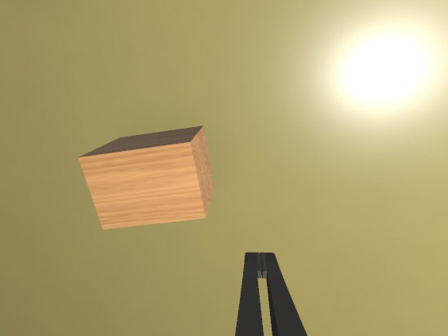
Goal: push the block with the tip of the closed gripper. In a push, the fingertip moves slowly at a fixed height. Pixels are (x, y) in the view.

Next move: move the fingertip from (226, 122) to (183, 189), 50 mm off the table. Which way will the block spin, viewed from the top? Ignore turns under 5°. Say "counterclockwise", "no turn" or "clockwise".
clockwise
